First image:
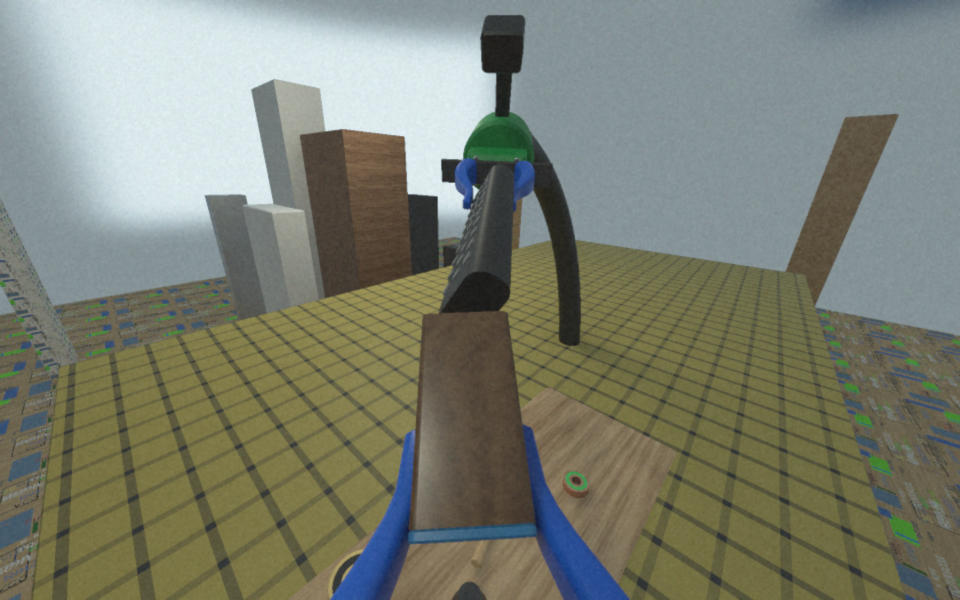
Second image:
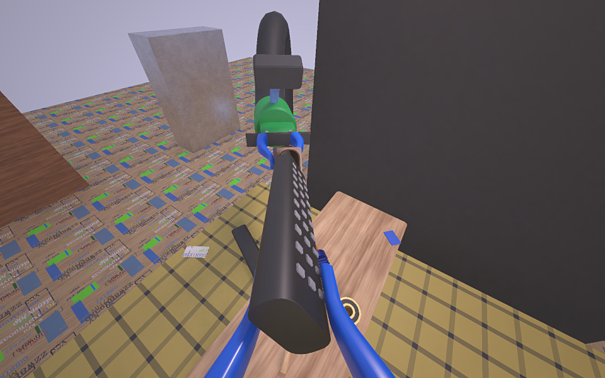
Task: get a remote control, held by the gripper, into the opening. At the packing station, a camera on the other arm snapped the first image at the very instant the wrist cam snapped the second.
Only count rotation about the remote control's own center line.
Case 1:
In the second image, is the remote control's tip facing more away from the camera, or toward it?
away

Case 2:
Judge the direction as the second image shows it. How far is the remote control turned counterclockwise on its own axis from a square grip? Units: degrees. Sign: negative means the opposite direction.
29

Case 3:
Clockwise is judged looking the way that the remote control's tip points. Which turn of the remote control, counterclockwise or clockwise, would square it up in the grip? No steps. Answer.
clockwise

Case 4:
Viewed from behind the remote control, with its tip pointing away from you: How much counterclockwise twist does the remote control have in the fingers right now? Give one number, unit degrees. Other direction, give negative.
29
